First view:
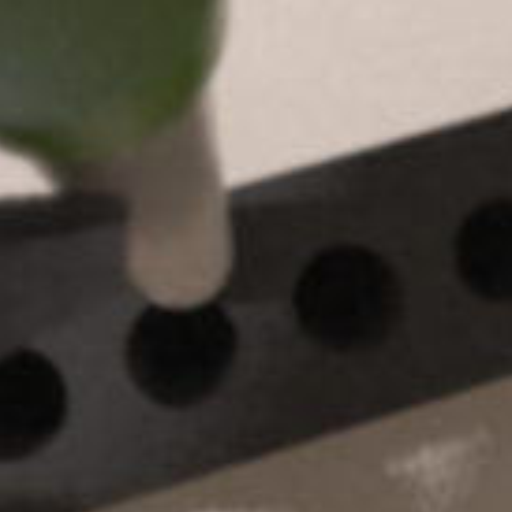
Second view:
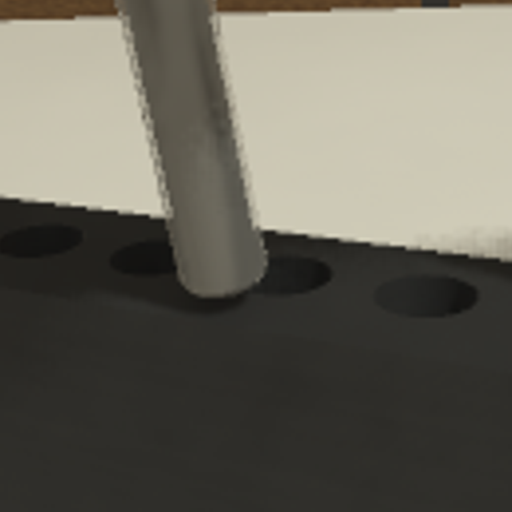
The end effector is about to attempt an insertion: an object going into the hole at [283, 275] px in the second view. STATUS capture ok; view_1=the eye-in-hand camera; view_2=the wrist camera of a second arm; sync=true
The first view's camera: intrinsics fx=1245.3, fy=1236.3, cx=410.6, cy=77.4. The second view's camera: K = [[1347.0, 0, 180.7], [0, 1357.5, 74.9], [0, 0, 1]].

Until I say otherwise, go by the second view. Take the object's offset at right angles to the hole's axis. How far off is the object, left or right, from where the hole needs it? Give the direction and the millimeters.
8 mm left

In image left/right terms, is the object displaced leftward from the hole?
Yes

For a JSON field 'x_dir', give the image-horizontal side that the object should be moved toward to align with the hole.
right

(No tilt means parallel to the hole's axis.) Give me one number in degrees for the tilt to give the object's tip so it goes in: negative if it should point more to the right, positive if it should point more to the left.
+6.9°

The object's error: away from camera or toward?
Toward the camera.

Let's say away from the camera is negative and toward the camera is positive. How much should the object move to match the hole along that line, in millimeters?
-8 mm

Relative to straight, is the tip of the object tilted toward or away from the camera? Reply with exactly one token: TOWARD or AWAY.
AWAY

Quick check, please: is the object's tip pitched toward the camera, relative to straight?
No

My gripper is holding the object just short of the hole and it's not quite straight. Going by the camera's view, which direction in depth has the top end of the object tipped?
Toward the camera
